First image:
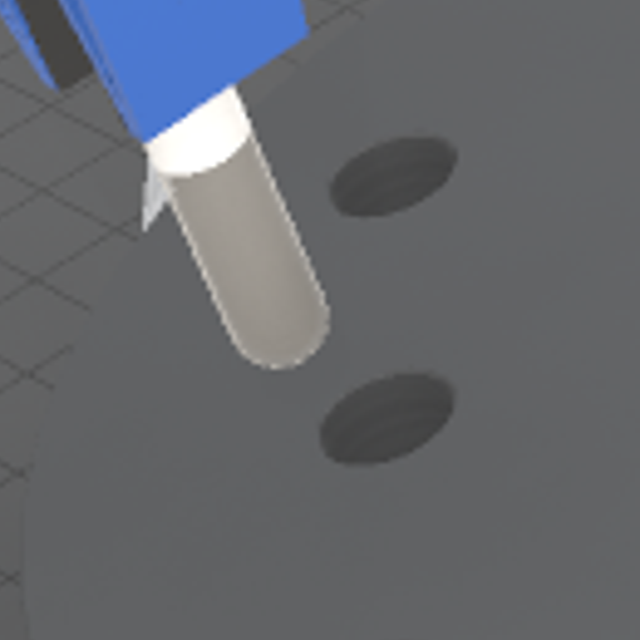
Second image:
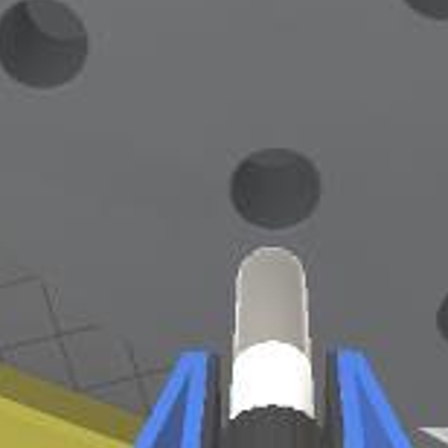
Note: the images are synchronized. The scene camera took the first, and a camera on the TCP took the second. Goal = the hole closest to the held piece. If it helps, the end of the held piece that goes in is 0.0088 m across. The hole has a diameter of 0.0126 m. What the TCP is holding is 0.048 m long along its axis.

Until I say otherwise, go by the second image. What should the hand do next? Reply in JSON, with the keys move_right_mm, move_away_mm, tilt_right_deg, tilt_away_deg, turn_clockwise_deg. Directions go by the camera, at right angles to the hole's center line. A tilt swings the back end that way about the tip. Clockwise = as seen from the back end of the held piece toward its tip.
{"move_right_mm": 1.2, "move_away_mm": -5.3, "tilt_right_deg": 1, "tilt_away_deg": 0, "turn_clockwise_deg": 0}
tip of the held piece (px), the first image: (294, 355)
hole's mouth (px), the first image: (385, 416)
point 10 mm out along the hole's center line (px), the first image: (350, 330)
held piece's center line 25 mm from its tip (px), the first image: (195, 130)
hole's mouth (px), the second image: (275, 191)
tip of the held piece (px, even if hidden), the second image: (271, 263)
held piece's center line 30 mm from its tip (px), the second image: (272, 410)
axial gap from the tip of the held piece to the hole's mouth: 10 mm
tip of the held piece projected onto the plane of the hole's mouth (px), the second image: (269, 225)
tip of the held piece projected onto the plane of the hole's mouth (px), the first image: (332, 445)
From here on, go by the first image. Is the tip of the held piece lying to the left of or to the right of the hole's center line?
left
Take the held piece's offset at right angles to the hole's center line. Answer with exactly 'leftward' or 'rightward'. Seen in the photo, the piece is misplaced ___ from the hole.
leftward
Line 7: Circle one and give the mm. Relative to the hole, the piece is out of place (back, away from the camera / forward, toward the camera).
Forward, toward the camera, 1 mm
